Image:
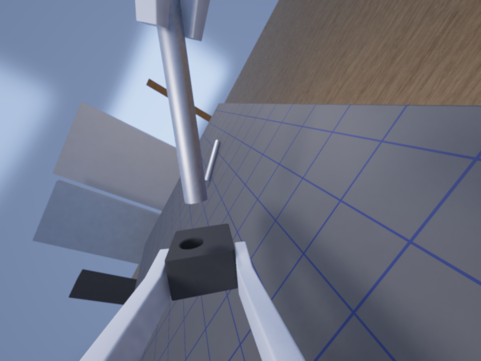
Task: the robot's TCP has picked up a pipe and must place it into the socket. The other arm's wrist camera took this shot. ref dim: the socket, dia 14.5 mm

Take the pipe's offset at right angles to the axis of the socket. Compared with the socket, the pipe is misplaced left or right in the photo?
Right
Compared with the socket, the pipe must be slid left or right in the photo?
Left
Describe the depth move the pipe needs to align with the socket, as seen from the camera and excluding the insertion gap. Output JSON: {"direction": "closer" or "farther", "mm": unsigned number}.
{"direction": "closer", "mm": 2.9}
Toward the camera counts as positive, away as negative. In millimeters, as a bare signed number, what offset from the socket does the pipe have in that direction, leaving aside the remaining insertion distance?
-2.9
